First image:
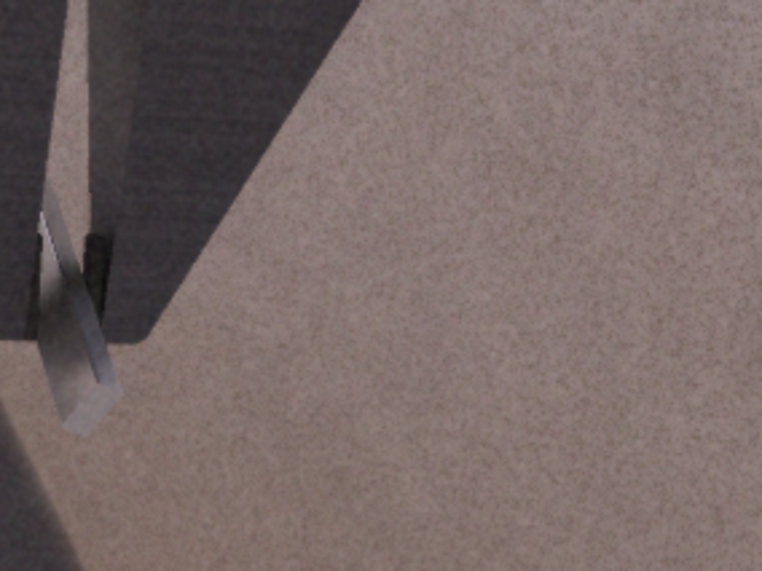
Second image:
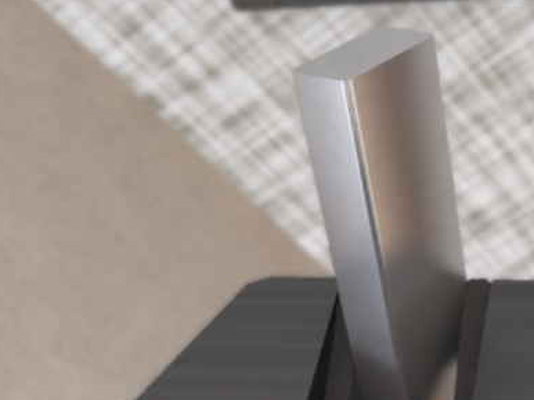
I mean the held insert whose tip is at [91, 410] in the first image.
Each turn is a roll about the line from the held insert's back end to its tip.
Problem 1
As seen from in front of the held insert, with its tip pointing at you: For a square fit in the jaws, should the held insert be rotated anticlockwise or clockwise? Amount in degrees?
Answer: 25° anticlockwise

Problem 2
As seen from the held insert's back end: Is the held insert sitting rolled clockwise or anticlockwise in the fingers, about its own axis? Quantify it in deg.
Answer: 25° anticlockwise

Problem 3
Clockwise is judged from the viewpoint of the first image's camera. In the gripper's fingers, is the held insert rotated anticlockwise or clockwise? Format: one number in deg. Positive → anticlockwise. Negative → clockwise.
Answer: -25
